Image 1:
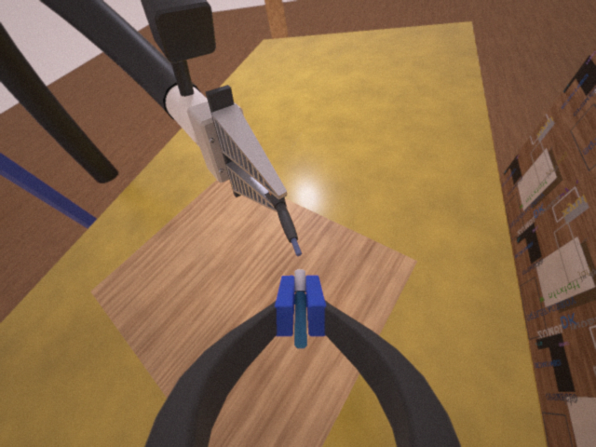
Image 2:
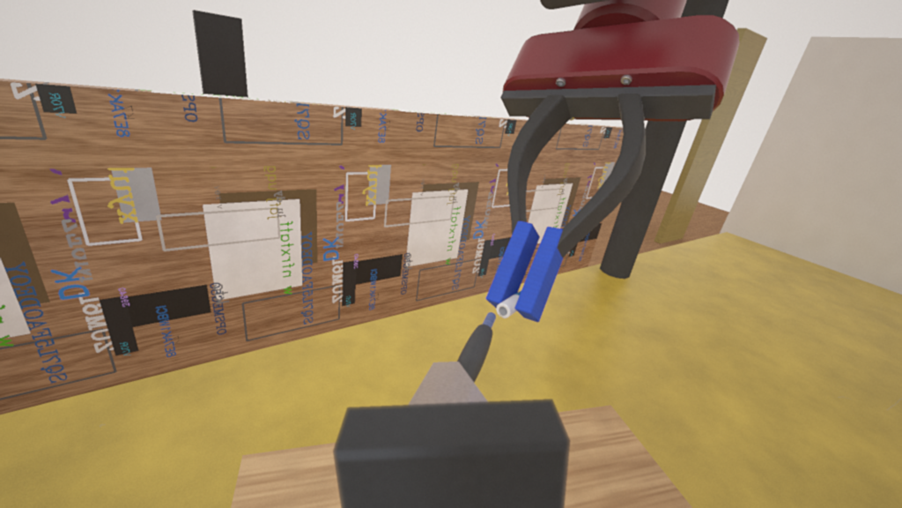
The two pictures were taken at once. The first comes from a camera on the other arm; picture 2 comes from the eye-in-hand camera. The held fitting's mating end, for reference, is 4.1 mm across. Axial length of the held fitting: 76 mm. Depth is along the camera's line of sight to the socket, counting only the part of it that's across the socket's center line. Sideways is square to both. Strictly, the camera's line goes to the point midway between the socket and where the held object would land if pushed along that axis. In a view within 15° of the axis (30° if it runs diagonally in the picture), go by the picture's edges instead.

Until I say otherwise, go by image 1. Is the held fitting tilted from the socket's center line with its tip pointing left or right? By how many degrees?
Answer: 18.2 degrees right
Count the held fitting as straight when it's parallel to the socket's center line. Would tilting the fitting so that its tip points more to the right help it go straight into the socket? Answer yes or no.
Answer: no
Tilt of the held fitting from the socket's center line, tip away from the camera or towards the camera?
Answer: towards
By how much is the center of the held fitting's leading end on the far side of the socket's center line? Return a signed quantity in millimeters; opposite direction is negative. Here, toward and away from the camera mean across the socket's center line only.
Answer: -1.7
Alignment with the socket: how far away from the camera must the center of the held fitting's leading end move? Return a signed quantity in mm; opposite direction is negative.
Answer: 1.7
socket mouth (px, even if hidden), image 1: [300, 271]
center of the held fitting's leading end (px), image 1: [299, 254]
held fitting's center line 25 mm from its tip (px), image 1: [288, 226]
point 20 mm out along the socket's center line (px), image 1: [299, 243]
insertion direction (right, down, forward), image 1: [0.01, 0.85, -0.53]
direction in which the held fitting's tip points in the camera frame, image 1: [0.32, 0.75, -0.59]
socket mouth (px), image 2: [502, 311]
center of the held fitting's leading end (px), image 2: [491, 316]
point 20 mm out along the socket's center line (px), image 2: [478, 327]
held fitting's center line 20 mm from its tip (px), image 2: [479, 342]
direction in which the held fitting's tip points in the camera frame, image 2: [0.32, -0.36, 0.88]
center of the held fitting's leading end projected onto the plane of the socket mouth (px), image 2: [504, 308]
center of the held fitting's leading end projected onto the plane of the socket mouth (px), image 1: [299, 270]
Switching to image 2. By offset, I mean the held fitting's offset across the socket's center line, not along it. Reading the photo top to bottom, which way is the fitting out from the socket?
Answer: Toward the top
